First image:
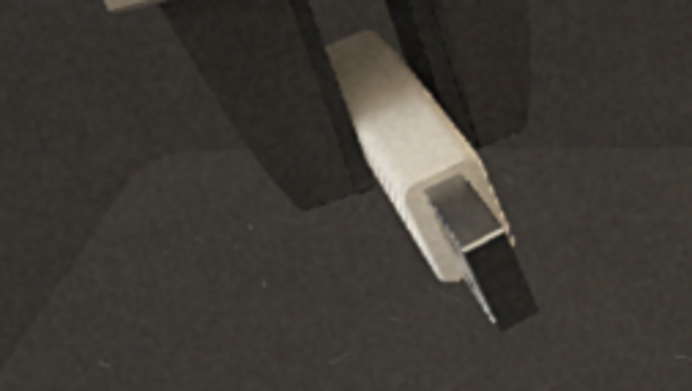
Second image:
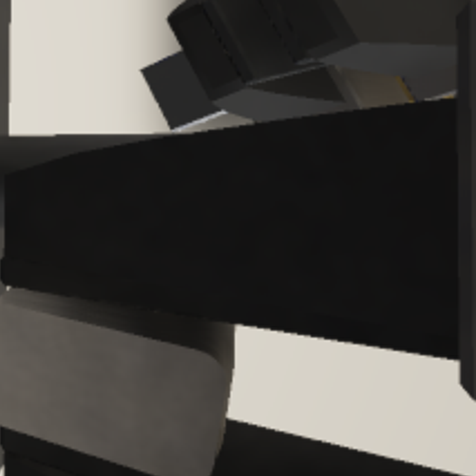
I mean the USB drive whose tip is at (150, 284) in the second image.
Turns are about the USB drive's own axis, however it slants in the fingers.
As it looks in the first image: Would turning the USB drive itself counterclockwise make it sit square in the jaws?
No
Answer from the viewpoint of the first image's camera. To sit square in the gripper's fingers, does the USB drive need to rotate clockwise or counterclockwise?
Clockwise
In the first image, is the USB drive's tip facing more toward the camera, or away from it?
Toward
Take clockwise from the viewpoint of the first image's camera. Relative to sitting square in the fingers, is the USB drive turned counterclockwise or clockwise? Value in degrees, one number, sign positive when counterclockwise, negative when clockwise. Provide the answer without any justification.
7
